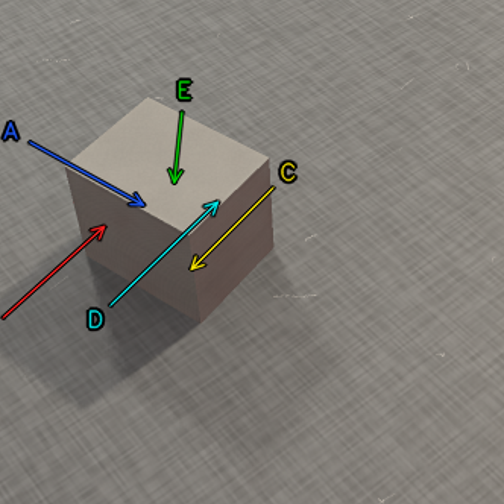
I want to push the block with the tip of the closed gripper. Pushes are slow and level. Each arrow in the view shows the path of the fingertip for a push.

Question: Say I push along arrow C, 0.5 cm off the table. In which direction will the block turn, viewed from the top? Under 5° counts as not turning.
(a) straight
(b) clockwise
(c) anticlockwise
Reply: b
